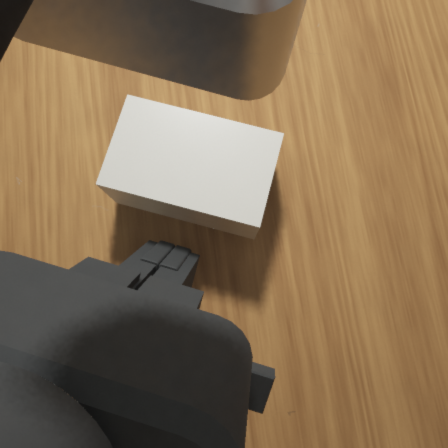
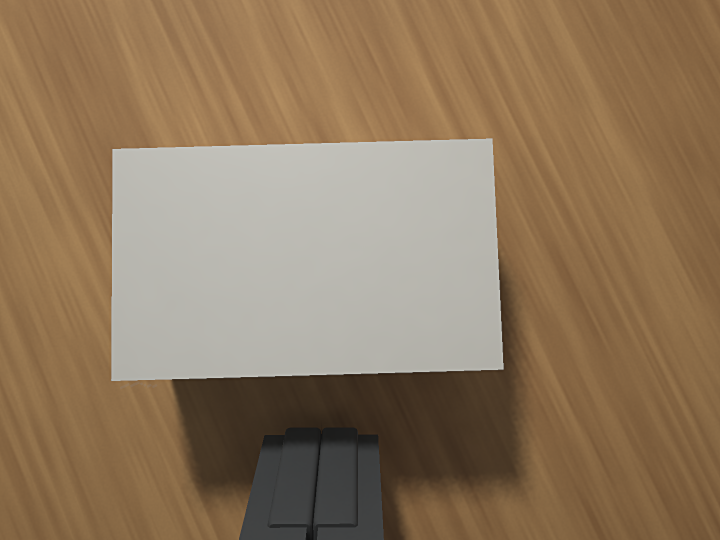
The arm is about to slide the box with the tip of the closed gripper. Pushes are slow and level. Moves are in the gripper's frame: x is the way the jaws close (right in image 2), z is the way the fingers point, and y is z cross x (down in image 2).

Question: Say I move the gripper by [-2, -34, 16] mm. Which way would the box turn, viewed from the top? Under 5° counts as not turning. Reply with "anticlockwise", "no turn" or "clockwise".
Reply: no turn

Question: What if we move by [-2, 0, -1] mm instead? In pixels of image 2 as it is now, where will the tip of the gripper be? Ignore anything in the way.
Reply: [313, 464]

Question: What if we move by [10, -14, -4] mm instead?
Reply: [357, 427]

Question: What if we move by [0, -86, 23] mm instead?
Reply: [318, 128]
